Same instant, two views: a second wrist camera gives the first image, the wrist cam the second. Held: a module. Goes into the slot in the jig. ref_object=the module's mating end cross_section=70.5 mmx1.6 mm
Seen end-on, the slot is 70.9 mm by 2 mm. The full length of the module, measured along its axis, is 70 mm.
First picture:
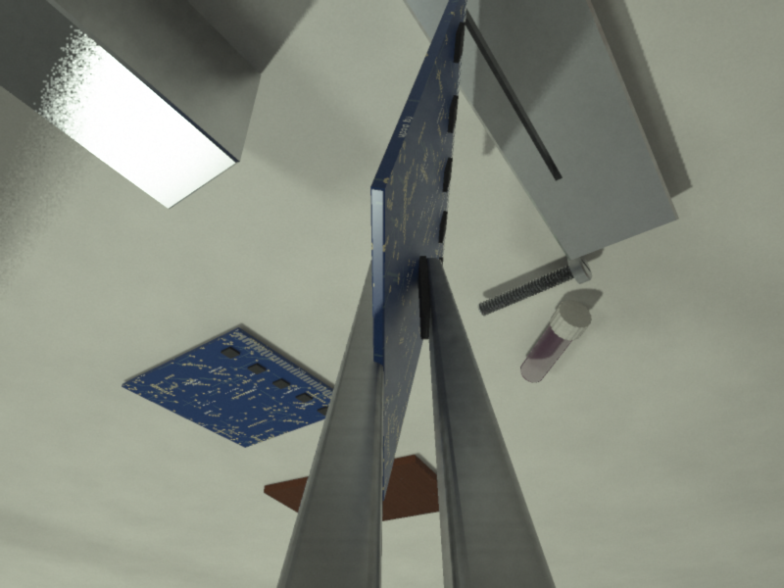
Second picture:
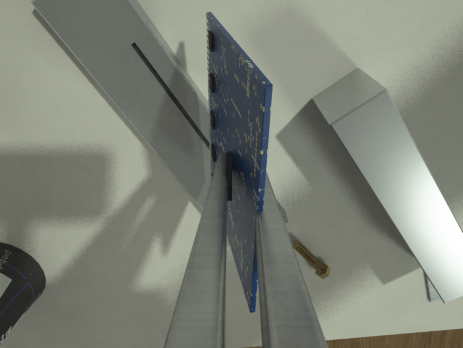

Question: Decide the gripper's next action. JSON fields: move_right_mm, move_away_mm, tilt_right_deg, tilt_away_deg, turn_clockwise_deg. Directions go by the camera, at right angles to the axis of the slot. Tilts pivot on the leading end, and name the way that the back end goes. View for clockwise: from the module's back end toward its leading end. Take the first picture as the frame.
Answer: {"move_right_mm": 12.8, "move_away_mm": -5.0, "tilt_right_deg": 11, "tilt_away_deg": 8, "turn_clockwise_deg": -33}
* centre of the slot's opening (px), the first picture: (500, 77)
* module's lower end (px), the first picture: (450, 139)
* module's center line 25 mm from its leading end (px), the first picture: (431, 206)
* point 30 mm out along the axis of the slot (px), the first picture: (517, 163)
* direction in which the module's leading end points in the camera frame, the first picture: [0.22, -0.69, 0.69]
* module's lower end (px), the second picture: (210, 107)
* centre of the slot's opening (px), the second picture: (186, 115)
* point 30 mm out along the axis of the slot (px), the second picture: (177, 143)
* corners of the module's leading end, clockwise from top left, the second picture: (206, 16), (210, 15), (213, 177), (210, 177)
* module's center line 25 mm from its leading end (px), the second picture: (223, 137)
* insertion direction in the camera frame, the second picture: [0.00, -0.48, 0.88]
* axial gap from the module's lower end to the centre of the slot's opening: 12.5 mm
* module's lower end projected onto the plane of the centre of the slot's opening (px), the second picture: (211, 97)
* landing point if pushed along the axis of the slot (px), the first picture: (447, 106)
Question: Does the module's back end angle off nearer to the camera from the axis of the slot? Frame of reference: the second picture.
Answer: no
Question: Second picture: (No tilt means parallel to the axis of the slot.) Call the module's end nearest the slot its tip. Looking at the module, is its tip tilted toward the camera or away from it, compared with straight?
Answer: toward
